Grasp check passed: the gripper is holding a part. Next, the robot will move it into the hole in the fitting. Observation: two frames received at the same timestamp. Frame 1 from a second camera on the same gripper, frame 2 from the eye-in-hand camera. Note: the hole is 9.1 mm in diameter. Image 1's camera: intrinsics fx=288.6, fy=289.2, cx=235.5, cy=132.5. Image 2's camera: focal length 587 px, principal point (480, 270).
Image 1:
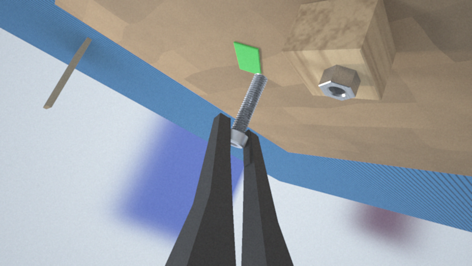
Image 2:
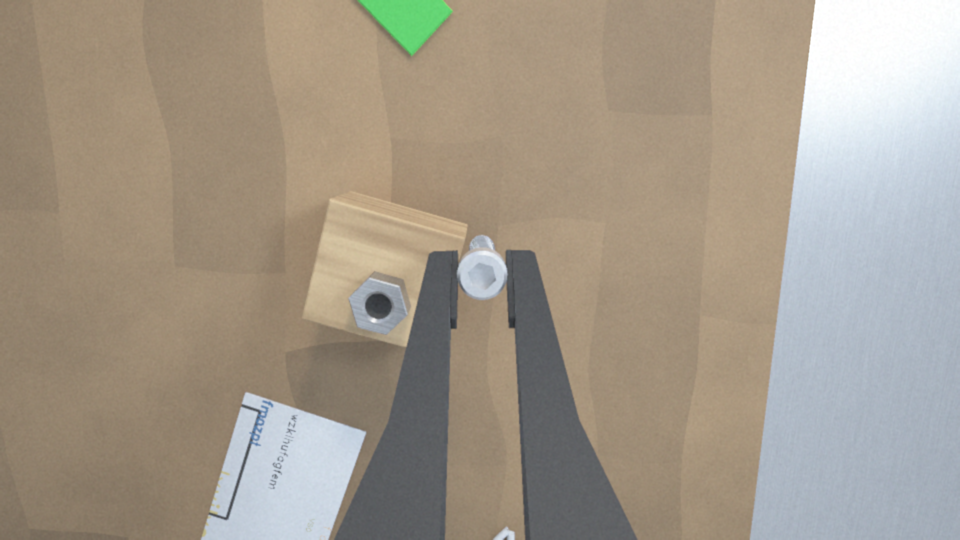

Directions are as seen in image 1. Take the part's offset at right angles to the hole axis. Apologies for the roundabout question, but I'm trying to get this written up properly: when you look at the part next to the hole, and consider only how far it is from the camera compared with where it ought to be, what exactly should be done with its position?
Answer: Move it farther from the camera
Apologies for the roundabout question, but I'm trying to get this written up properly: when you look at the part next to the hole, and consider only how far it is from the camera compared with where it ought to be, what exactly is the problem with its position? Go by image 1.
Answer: It's too close to the camera
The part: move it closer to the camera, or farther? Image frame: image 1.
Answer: Farther
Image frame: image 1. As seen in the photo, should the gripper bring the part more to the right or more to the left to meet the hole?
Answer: It should bring it more to the right.
